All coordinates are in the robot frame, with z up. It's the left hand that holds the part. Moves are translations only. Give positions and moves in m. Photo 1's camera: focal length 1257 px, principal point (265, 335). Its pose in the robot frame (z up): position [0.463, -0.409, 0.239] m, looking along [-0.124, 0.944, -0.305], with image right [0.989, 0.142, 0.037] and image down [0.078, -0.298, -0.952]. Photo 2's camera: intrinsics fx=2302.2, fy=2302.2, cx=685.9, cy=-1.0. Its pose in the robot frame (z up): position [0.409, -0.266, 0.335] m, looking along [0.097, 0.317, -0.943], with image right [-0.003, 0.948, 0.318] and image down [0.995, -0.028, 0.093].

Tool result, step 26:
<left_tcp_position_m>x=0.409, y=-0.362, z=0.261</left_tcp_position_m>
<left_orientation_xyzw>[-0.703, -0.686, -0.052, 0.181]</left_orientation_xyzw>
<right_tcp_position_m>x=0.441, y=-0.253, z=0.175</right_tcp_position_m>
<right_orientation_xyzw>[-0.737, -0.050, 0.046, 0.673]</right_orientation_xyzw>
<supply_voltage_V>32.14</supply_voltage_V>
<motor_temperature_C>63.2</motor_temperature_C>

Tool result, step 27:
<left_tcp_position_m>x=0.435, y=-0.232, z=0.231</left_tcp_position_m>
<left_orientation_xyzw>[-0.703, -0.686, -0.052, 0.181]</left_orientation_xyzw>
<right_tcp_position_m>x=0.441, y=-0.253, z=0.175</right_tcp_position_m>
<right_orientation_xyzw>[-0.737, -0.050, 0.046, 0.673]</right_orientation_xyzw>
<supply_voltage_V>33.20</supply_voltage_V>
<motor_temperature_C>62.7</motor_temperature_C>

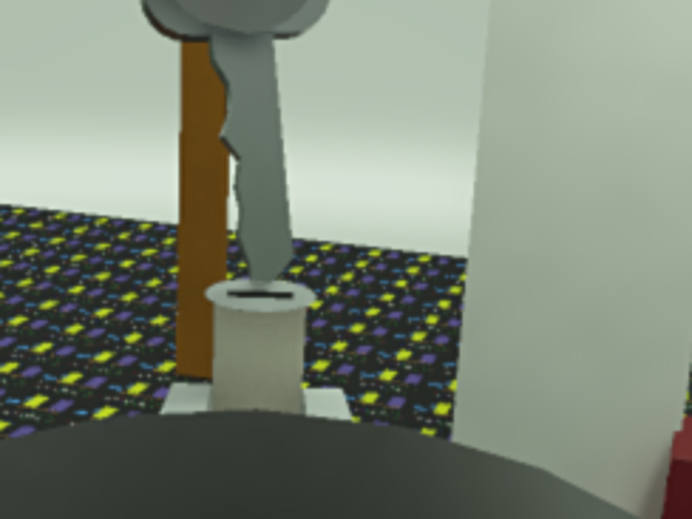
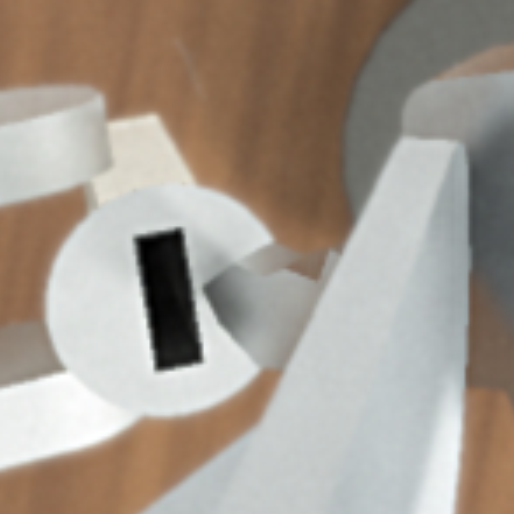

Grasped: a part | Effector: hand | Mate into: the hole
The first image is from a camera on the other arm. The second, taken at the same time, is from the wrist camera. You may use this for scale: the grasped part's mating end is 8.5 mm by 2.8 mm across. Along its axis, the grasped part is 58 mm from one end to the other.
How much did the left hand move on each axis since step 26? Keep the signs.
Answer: x=0.026, y=0.130, z=-0.030

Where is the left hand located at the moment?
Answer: x=0.435, y=-0.232, z=0.231

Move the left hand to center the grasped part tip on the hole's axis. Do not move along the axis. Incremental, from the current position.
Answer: x=0.000, y=-0.004, z=0.000

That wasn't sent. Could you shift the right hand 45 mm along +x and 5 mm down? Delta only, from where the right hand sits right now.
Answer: x=0.045, y=0.000, z=-0.005
